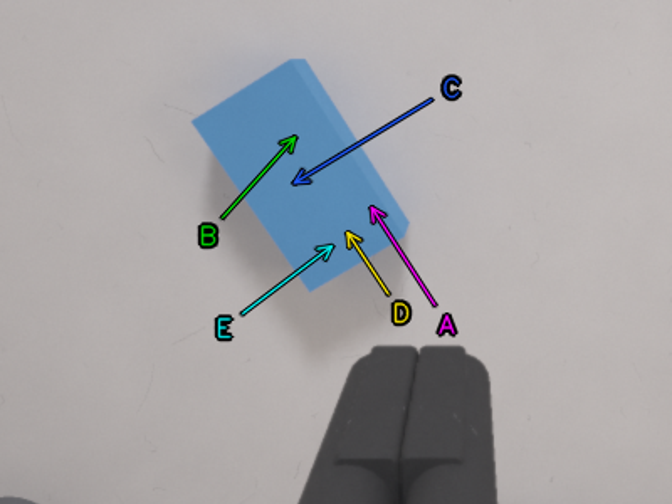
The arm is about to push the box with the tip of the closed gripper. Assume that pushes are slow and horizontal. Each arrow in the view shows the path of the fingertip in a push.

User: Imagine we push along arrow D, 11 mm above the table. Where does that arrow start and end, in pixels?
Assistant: From (388, 294) to (347, 232)

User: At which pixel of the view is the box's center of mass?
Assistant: (307, 175)

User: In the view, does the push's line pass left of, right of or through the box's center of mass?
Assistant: Through it

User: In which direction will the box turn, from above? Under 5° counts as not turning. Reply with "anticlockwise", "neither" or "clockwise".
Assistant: neither
